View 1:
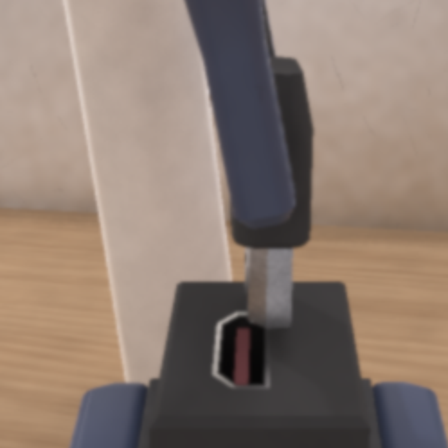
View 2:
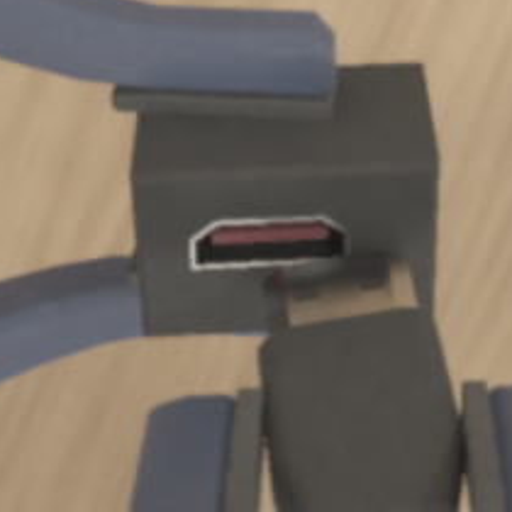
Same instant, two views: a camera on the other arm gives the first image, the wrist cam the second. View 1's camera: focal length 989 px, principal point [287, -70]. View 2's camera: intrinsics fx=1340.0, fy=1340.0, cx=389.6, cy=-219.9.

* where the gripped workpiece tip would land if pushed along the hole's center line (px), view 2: [333, 258]
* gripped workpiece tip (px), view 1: [265, 303]
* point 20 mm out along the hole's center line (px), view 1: [243, 169]
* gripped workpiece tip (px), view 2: [334, 272]

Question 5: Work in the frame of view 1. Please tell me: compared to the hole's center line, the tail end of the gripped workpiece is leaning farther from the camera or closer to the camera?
farther

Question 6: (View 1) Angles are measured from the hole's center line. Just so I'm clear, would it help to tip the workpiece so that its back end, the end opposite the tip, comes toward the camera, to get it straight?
Yes
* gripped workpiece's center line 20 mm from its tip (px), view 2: [366, 455]
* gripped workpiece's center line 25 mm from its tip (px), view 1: [271, 85]
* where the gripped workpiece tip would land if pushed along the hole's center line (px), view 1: [265, 319]

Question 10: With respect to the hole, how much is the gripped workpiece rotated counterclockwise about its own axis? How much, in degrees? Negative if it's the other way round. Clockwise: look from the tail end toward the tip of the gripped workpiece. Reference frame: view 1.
+3

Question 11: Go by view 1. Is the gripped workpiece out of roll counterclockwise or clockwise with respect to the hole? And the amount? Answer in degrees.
counterclockwise, 3°
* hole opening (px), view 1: [242, 348]
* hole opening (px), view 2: [270, 241]

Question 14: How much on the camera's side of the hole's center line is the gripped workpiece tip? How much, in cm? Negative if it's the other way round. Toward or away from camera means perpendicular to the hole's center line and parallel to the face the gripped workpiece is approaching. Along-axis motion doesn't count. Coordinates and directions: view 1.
-0.6

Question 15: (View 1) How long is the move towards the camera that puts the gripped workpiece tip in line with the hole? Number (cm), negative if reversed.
+0.6
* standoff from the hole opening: 0.2 cm
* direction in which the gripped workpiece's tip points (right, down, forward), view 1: [-0.03, 1.00, 0.02]

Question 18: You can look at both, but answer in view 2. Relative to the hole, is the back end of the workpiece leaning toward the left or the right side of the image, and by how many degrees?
Toward the right side, 5 degrees

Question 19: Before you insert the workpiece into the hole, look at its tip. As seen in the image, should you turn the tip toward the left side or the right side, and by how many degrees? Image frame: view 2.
The right side, 5 degrees
